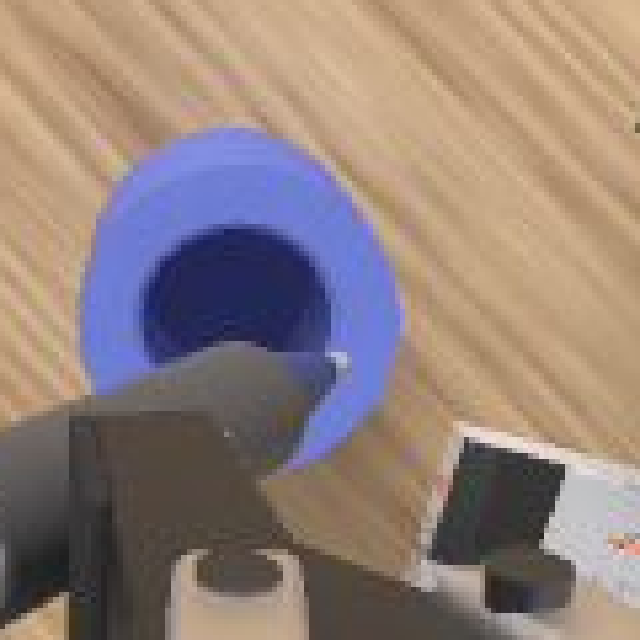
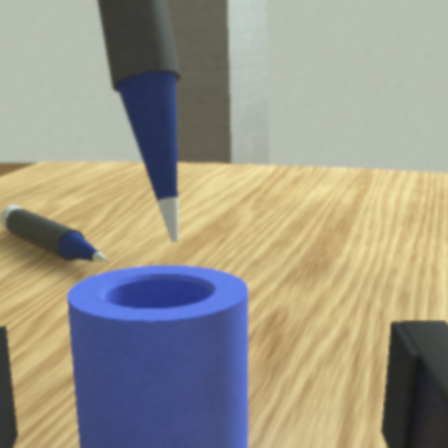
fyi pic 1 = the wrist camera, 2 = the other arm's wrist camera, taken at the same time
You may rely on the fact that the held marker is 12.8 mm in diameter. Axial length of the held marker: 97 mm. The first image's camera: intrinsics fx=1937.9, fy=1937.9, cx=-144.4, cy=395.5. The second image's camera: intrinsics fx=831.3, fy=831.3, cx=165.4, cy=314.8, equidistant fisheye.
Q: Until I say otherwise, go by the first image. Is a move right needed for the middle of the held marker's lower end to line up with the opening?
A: no

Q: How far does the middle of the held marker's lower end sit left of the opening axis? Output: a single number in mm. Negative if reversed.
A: -11

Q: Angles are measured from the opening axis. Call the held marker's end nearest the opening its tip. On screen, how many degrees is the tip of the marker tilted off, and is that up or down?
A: 2°, down

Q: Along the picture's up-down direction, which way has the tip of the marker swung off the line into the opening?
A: Downward

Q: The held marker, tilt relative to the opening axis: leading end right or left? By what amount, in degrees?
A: right, 23°

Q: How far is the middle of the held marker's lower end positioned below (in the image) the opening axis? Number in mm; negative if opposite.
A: +1

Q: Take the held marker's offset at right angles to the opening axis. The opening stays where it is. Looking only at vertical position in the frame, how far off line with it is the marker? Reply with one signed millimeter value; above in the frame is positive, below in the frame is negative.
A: -1 mm
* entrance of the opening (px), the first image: [235, 323]
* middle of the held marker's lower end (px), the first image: [343, 361]
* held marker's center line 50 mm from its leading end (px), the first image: [152, 452]
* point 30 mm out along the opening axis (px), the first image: [247, 385]
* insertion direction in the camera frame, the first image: [0.15, -0.23, 0.96]
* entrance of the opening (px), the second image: [157, 290]
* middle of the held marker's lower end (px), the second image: [174, 241]
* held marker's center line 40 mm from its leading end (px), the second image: [137, 34]
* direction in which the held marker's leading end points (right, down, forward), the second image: [0.17, 0.98, -0.04]
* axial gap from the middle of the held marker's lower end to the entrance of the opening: 12 mm
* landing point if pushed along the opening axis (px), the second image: [176, 306]
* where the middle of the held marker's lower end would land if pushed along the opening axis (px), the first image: [334, 336]
